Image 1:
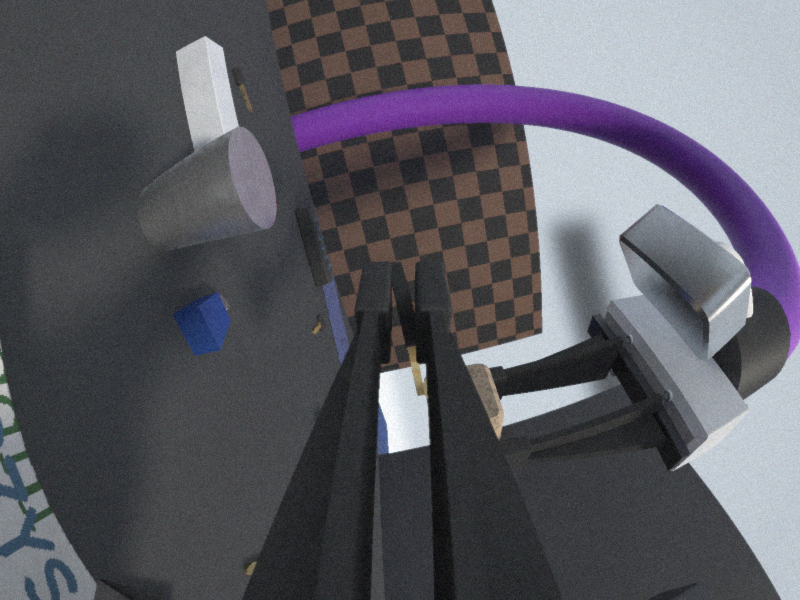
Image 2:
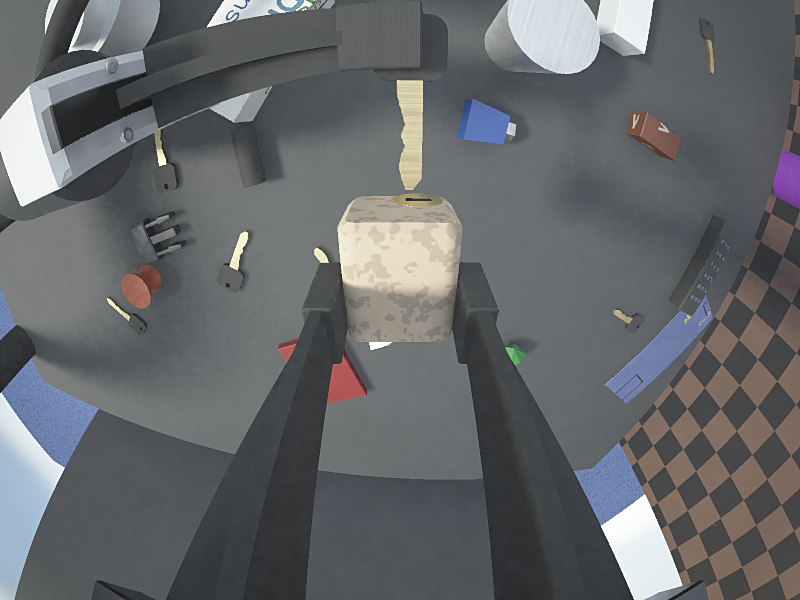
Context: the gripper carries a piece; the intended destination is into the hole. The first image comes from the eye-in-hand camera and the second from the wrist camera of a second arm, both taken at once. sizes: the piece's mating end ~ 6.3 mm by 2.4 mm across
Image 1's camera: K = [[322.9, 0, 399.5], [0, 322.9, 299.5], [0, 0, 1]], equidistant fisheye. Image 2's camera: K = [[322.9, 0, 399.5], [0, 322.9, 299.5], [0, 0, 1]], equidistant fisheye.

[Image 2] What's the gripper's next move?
Turn the piece 4.5° clockwise, as seen from its back end. Shift the piece 2.5 mm right and 6.7 mm towards the camera. Then push it straight in.

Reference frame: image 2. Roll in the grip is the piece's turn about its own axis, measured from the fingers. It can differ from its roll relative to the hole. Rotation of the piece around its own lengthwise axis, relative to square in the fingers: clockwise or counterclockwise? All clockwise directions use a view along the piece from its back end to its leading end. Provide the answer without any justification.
counterclockwise
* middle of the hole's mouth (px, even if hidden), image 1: (440,386)
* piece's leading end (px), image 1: (420,393)
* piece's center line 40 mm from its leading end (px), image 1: (402,298)
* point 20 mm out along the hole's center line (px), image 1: (434,346)
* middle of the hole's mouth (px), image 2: (418,199)
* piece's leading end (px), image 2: (408,188)
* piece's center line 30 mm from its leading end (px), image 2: (409,76)
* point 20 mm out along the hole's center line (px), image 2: (419,119)
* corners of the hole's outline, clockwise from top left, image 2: (405,198), (431,198), (432,201), (405,201)
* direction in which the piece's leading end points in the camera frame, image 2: [0.00, 0.83, 0.56]
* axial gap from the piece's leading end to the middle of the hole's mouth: 1.1 mm
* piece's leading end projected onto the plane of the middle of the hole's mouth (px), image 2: (408,192)
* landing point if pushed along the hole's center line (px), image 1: (420,395)

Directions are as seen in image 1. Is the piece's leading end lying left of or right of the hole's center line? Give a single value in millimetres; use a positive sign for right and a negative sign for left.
-6.8
